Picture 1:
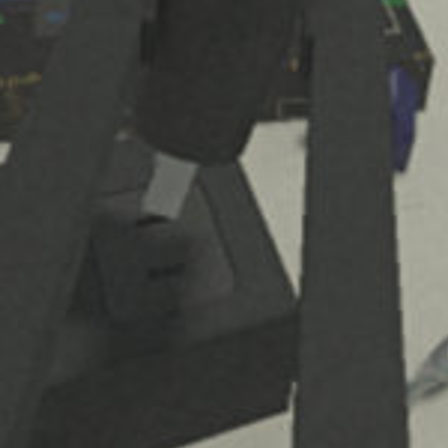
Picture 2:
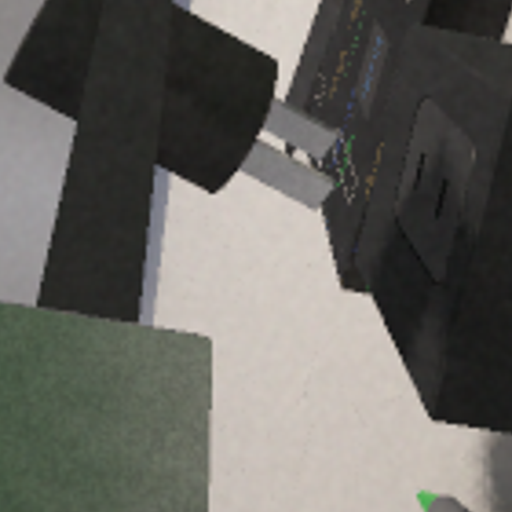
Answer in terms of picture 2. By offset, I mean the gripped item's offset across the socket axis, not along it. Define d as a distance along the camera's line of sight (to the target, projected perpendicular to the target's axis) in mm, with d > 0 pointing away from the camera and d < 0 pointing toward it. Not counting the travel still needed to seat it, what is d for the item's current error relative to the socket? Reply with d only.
-3.0
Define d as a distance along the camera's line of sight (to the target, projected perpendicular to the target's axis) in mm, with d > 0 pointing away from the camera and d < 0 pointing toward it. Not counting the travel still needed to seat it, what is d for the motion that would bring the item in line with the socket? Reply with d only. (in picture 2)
3.0
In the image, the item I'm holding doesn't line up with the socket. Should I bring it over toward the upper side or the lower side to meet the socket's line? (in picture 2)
upper
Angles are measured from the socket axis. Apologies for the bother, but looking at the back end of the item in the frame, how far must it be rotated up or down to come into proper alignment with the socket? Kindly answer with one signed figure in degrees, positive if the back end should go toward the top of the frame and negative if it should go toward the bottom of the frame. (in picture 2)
-17°
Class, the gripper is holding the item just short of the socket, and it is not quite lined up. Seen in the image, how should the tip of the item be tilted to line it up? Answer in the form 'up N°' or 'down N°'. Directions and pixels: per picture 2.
up 17°
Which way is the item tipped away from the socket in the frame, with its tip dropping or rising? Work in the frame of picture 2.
dropping
